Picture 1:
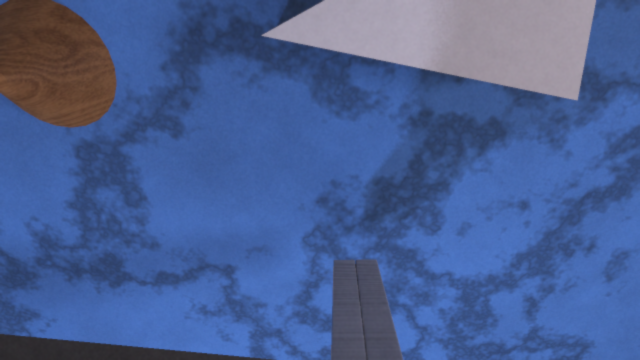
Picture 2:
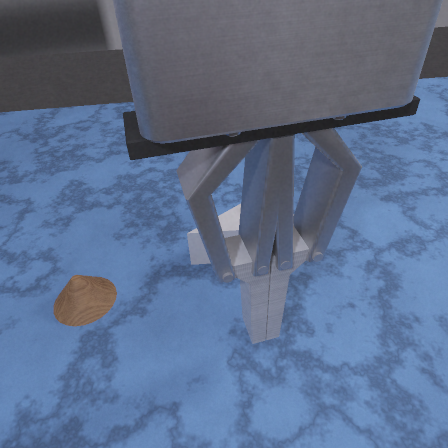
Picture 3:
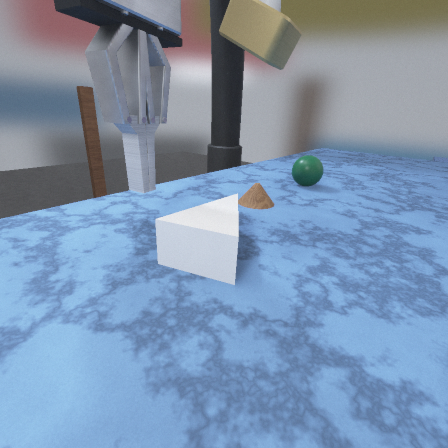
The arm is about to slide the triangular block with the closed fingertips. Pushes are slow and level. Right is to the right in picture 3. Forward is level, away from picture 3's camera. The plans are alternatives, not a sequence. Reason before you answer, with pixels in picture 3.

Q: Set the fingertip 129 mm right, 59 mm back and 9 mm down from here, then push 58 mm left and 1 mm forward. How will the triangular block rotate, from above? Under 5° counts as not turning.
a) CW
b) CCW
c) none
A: Center of mass: (212, 234)
Path: (298, 232) to (218, 228)
Looking along the push, its line passes 8 mm right of the center of mass.
Pushing on the right turns it counterclockwise.
Answer: b

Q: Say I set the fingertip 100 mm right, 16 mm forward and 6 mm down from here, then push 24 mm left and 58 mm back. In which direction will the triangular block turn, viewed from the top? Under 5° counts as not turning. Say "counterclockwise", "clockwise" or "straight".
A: Center of mass: (212, 234)
Path: (249, 196) to (225, 217)
Looking along the push, its line passes 1 mm right of the center of mass.
That leaves almost no lever to turn it.
Answer: straight

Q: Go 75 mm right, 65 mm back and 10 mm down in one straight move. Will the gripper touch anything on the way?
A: Path of the gripper's tip: (142, 189) to (223, 234)
Height above the table: 26 mm to 16 mm
After 67 mm, a finger hits the triangular block at (196, 206).
Answer: Yes

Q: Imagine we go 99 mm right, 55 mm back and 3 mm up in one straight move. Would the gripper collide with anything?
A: Path of the gripper's tip: (142, 189) to (258, 213)
Height above the table: 26 mm to 29 mm
After 68 mm, a finger hits the triangular block at (210, 202).
Answer: Yes
